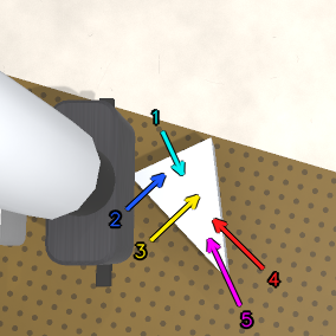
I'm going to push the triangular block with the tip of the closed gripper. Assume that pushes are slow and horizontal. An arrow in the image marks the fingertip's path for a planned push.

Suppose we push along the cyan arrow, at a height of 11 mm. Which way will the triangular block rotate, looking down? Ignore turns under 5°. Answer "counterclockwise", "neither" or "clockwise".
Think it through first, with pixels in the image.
The push goes from (162, 132) to (181, 173).
In the image, it goes mostly down.
The center of mass is at (192, 199).
The push's line passes through the center of mass.
Pushing down, through the center of mass, slides it with almost no turn.
Answer: neither
